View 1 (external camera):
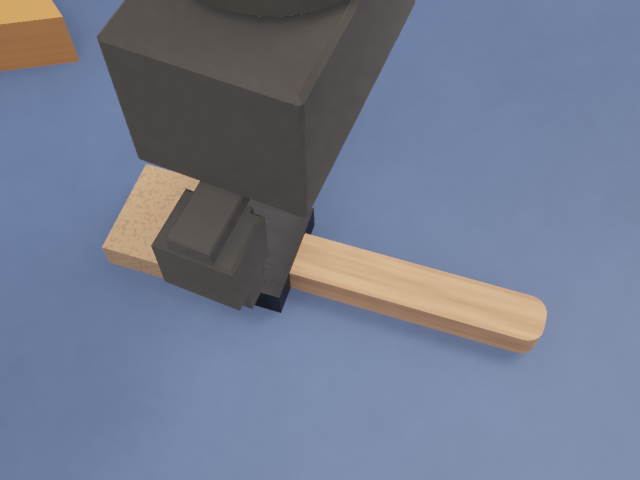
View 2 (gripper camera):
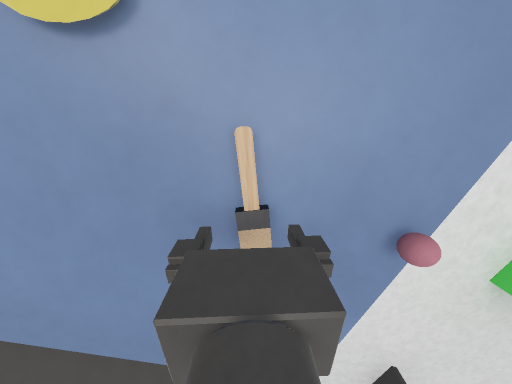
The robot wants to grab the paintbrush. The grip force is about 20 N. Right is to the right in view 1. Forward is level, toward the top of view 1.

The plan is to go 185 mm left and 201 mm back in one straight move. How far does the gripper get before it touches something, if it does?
All the way
